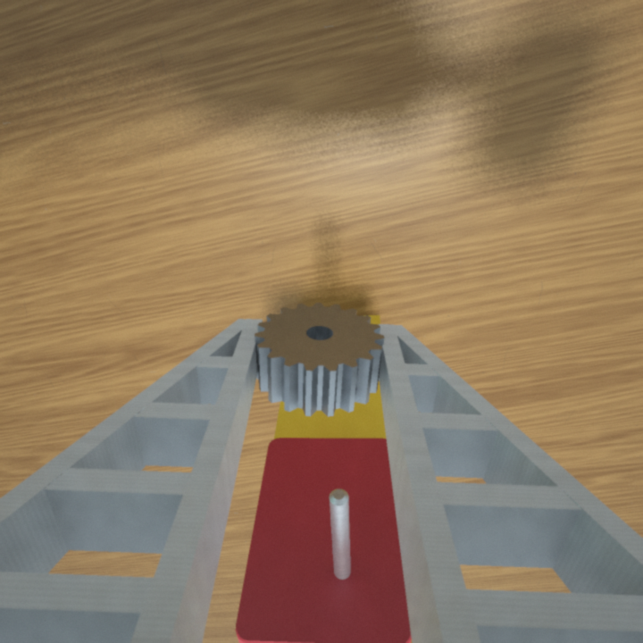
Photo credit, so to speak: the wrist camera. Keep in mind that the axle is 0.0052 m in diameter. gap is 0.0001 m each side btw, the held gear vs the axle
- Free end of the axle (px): (338, 494)
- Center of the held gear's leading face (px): (318, 375)
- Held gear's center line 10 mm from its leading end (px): (319, 334)
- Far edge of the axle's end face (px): (338, 489)
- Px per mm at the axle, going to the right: 3.8
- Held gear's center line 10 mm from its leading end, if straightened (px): (315, 336)

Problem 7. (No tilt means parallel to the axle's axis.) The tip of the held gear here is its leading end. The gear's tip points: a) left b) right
a

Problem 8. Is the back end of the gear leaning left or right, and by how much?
Right, 5°

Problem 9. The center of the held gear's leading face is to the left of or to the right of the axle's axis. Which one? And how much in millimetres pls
Left, 3.2 mm

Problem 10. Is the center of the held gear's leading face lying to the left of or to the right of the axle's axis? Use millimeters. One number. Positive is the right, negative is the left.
-3.2

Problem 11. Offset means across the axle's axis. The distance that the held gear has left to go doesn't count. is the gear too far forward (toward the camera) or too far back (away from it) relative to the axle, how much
too far forward, 1.4 mm

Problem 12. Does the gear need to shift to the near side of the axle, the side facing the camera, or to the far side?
far

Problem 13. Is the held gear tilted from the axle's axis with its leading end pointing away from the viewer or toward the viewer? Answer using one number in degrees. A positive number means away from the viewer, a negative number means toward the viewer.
-4

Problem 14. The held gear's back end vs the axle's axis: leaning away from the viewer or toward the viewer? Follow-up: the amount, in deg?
Away, 4°
